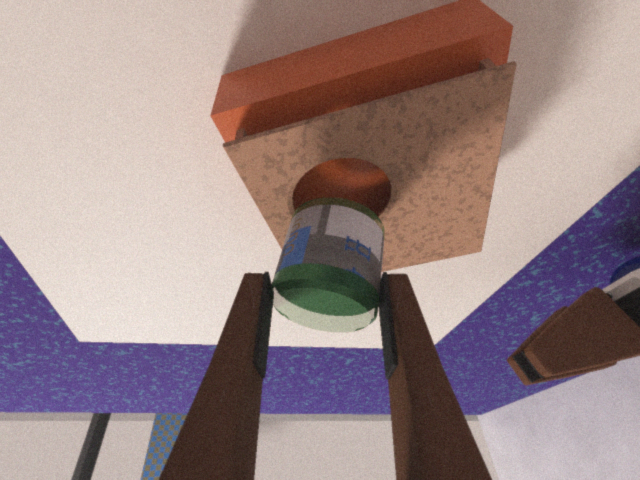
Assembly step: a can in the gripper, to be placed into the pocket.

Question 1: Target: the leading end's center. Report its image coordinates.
[338, 226]
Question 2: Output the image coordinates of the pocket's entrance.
[342, 201]
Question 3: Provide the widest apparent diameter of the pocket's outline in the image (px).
101
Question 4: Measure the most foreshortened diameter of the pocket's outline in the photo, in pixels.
73
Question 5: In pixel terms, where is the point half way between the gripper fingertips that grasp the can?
[325, 282]
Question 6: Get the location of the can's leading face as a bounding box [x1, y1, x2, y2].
[297, 197, 379, 250]
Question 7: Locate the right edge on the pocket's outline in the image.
[392, 193]
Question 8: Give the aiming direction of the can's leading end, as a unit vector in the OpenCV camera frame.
[0.18, -0.79, 0.58]
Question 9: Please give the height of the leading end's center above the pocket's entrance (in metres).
0.007
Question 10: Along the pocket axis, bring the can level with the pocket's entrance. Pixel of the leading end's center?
[336, 214]
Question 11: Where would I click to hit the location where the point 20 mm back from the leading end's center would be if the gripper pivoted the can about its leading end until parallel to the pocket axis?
[343, 266]
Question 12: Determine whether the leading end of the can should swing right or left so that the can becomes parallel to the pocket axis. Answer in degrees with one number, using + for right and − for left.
-15
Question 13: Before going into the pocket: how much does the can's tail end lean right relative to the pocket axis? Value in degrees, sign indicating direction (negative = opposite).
-15
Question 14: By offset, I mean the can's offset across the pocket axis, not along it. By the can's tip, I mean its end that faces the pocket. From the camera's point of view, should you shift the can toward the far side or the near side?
The near side
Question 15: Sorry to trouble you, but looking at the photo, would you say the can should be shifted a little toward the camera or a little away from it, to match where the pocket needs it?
toward
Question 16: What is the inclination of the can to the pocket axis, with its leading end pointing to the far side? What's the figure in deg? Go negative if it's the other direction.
-2
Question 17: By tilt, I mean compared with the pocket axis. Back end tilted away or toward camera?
away
